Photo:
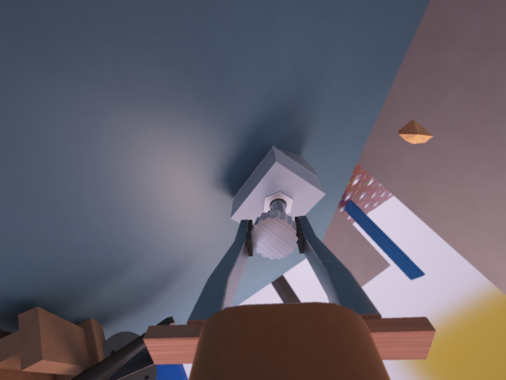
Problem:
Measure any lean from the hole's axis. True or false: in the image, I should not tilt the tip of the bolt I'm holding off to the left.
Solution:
False
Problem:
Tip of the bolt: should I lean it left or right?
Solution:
Left.
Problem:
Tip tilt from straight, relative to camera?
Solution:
15° away from the camera.
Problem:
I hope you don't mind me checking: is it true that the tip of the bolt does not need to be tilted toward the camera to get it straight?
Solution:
No
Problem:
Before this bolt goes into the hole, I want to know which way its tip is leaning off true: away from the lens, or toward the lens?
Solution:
Away from the lens
